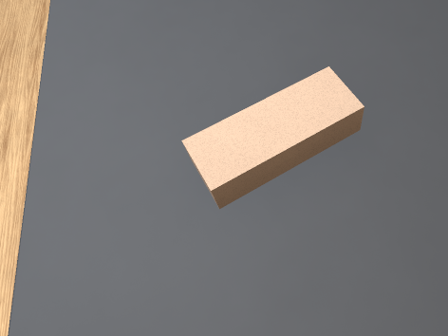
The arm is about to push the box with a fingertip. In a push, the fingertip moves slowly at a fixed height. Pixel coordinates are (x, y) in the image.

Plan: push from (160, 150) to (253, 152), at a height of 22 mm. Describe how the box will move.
It slides, and turns counterclockwise by about 20° (seen from above).
